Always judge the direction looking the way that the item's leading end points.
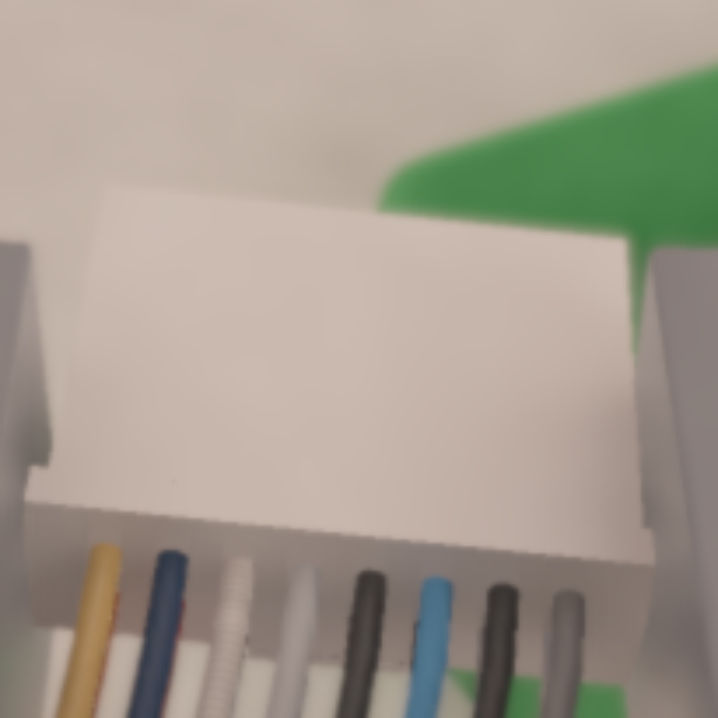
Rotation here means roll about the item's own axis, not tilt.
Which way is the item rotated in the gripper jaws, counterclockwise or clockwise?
clockwise
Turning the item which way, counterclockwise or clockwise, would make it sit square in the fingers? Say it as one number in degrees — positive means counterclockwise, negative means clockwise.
5
